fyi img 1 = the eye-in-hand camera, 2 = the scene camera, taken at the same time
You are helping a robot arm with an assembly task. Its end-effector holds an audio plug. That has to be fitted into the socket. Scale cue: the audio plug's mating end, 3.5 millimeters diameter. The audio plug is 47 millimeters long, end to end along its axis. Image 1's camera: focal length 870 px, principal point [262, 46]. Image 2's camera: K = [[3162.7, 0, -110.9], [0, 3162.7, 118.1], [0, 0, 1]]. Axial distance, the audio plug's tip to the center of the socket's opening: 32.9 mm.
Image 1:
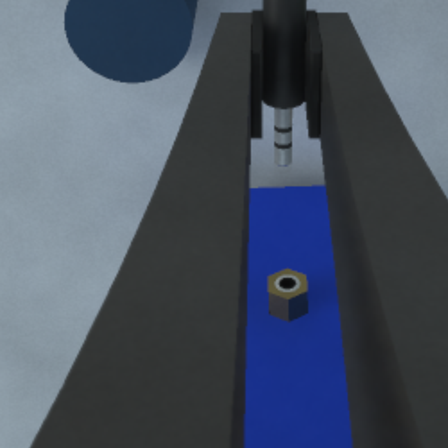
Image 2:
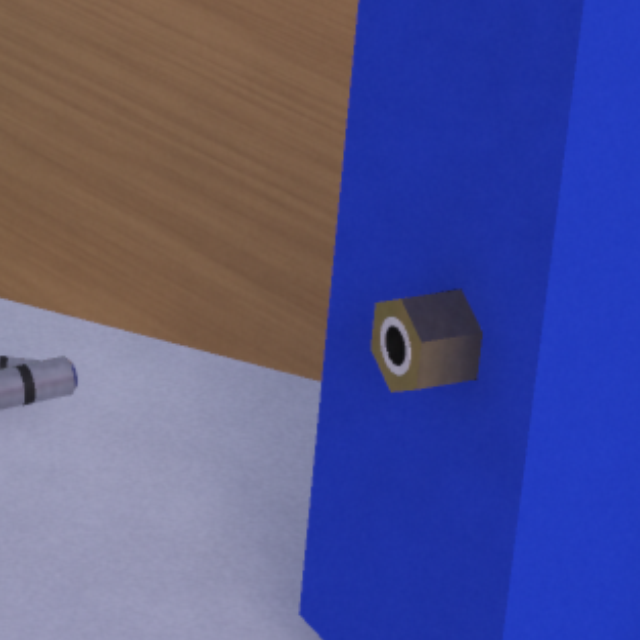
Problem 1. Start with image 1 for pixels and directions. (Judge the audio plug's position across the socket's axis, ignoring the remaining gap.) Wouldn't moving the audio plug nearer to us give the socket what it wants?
No
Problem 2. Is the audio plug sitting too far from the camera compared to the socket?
No
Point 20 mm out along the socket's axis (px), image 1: [285, 208]
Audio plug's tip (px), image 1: [282, 163]
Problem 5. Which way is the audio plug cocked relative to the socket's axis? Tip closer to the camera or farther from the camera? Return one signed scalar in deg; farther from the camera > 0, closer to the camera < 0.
-4
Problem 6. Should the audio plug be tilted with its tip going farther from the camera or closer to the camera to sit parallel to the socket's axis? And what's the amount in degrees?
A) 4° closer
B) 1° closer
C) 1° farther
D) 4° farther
D
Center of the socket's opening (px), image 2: [395, 345]
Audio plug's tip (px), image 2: [72, 374]
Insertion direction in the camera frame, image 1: [0.04, 0.89, 0.45]
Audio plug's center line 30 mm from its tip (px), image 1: [284, 20]
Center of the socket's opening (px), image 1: [287, 283]
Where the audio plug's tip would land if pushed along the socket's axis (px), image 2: [398, 321]
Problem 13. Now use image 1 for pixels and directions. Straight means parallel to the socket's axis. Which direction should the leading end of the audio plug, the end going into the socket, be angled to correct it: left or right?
right
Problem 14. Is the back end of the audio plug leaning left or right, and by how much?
Right, 2°
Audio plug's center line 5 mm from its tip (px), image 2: [19, 385]
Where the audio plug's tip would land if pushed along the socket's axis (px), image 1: [287, 291]
